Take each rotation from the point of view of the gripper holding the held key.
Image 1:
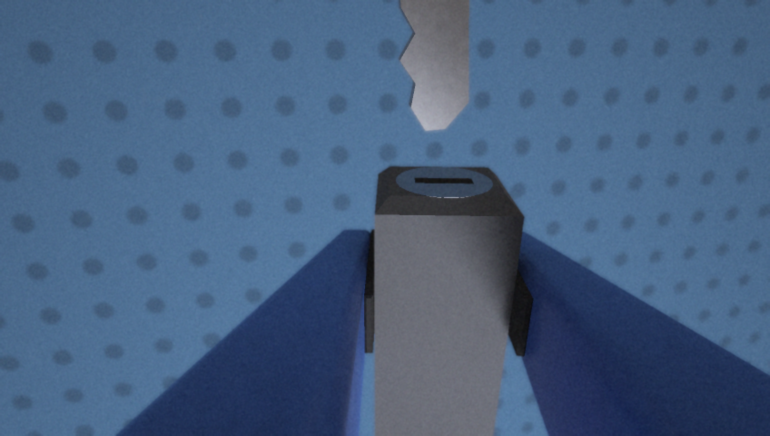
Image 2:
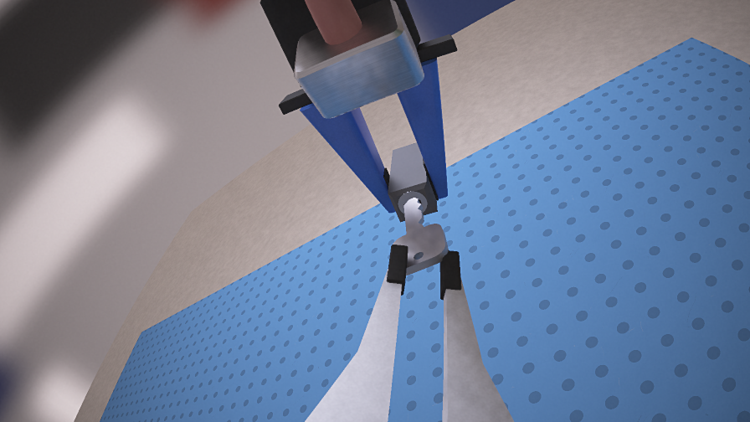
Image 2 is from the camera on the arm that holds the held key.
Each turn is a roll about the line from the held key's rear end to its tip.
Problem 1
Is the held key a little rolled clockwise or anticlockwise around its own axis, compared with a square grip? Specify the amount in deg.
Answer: 31.2° anticlockwise
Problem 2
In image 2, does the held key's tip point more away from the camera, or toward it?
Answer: away
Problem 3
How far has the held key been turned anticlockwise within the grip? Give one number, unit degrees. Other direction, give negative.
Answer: 31.2
